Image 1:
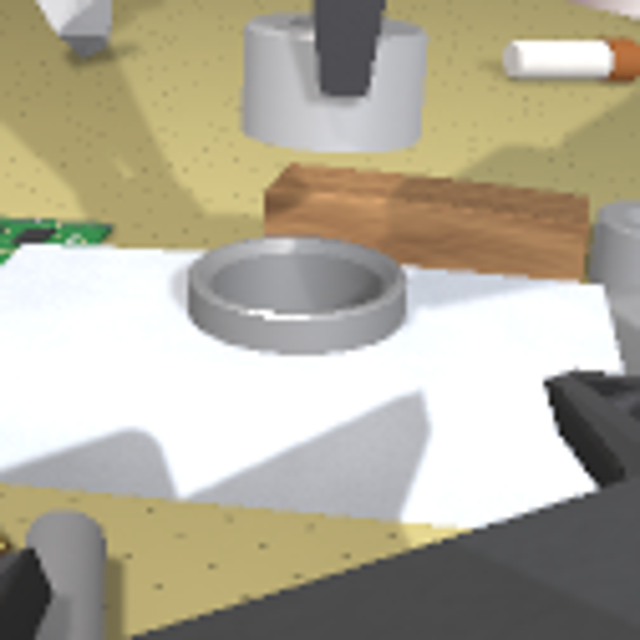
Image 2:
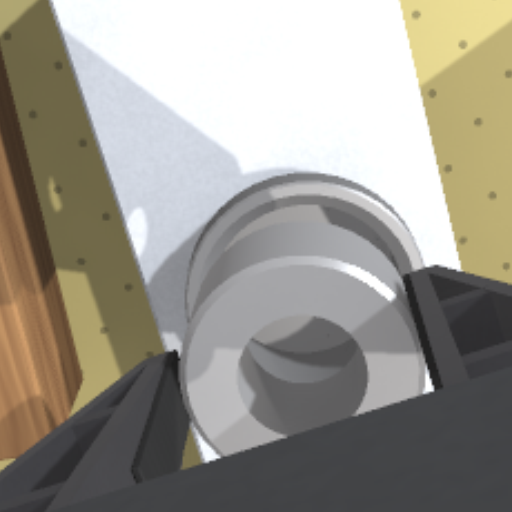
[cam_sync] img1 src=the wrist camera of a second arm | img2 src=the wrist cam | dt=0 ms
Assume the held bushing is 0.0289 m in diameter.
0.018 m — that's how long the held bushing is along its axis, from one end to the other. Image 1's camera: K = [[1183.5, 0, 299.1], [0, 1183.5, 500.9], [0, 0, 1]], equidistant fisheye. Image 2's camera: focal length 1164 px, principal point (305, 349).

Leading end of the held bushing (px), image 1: (330, 131)
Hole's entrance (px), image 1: (297, 272)
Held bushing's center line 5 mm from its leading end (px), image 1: (332, 101)
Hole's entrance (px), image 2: (307, 303)
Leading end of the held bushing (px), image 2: (302, 328)
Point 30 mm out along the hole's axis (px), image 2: (317, 374)
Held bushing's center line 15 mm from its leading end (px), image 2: (302, 369)
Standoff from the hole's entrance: 25.0 mm
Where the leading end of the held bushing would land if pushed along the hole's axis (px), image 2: (296, 274)
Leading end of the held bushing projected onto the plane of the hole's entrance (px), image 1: (325, 273)
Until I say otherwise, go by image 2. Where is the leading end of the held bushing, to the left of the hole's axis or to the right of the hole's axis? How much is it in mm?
Left, 1.1 mm
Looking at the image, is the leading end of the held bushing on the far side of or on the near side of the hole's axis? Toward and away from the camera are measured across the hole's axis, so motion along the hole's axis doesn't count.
Near side
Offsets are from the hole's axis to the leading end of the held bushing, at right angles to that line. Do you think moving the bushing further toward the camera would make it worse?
Yes
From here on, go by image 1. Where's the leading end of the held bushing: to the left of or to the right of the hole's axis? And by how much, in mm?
Right, 4.8 mm
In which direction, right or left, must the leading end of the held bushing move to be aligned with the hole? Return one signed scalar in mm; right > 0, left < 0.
-4.8
